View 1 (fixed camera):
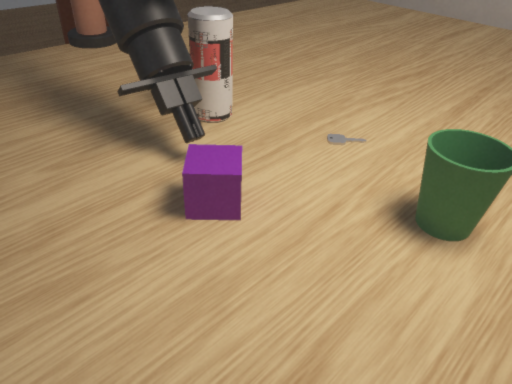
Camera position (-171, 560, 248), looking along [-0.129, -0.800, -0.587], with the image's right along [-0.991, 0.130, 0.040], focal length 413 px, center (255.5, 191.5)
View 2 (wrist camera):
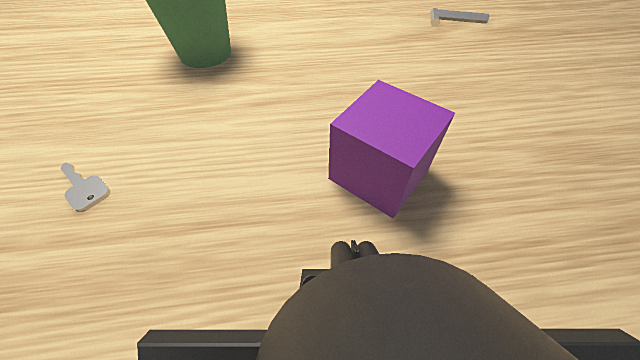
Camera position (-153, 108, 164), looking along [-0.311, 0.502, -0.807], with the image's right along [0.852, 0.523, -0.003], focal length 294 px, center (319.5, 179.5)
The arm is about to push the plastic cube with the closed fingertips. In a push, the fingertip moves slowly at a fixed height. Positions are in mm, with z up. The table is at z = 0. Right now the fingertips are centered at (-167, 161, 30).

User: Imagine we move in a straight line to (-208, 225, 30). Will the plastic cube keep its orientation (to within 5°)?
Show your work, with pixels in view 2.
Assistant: The push goes from (353, 259) to (341, 141).
In view 2, it goes mostly up.
The center of mass is at (385, 148). Projected to the push's height, it's at (386, 144).
The push's line passes left of the center of mass.
Pushing up, left of the center of mass, turns it clockwise.
Answer: No

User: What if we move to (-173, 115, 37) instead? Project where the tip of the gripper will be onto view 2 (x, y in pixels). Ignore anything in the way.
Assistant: (284, 341)
